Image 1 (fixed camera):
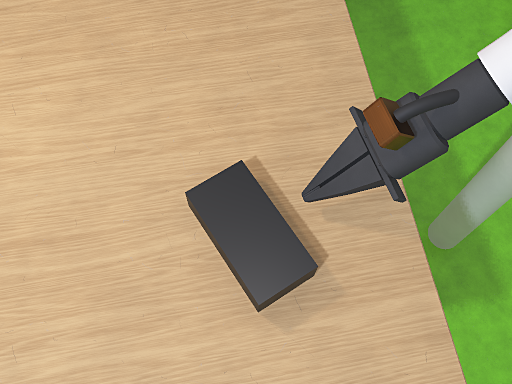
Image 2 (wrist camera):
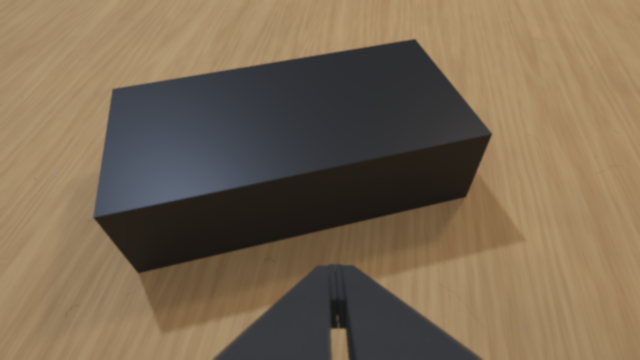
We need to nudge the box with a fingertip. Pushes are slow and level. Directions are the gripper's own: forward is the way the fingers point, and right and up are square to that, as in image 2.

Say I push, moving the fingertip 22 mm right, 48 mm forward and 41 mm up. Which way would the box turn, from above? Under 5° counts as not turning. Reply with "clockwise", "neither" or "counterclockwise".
counterclockwise

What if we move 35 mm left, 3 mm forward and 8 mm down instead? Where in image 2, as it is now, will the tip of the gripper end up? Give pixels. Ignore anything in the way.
[232, 296]

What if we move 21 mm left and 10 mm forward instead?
[275, 266]
